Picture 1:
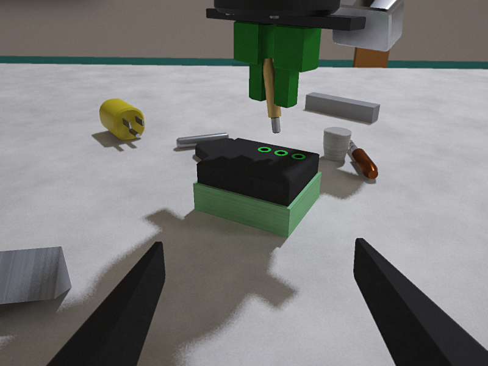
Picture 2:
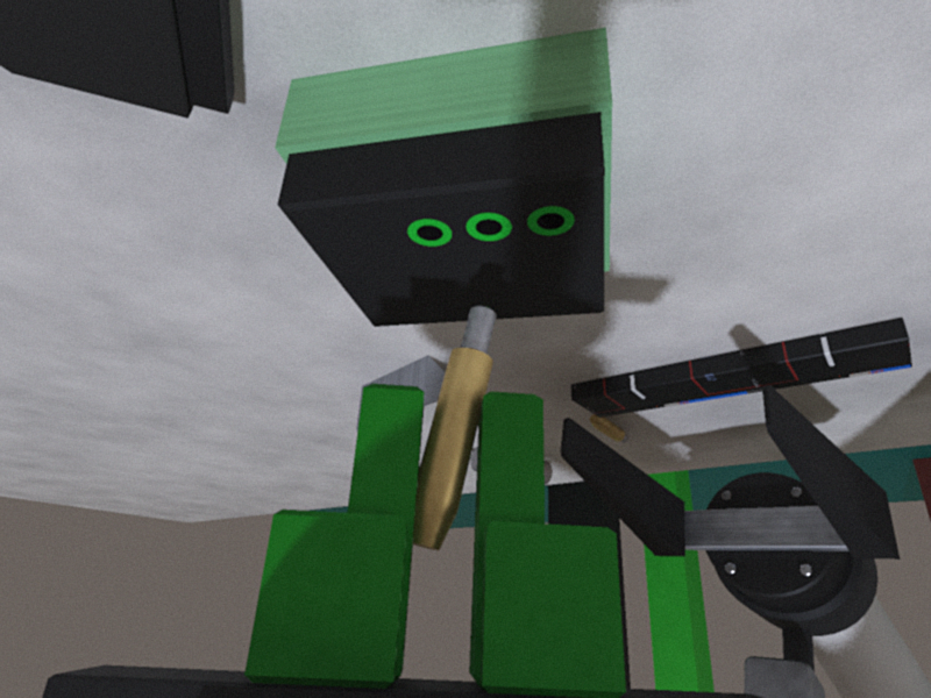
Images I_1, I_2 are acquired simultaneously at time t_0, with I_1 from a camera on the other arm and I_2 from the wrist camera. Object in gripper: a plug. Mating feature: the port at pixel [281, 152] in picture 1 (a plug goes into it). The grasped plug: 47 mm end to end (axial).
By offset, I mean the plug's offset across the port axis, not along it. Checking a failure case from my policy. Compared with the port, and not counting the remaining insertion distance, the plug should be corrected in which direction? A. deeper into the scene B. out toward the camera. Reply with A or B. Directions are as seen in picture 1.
A

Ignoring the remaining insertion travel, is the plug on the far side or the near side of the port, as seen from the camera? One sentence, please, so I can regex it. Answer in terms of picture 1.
It is on the near side.

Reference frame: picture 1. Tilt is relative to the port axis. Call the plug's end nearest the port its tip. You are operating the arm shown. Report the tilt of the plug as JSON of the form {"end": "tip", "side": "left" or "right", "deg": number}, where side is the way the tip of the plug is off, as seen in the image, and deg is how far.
{"end": "tip", "side": "right", "deg": 9}

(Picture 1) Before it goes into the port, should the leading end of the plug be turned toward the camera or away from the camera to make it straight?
away

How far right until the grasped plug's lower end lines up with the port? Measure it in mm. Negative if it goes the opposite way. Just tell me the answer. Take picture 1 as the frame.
+3.7

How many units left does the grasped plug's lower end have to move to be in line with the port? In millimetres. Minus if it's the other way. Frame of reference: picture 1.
-3.7
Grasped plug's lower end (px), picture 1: (276,132)
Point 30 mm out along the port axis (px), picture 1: (283,110)
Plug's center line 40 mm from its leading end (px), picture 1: (269,70)
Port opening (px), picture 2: (488,227)
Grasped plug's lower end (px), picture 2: (484,310)
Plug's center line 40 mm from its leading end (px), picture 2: (434,503)
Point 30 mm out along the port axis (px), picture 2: (484,359)
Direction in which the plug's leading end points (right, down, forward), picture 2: [0.23, -0.89, 0.40]
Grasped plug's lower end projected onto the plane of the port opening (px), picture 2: (486,244)
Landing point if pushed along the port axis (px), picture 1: (275,155)

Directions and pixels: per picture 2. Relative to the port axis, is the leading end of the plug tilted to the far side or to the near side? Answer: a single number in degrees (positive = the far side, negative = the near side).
0
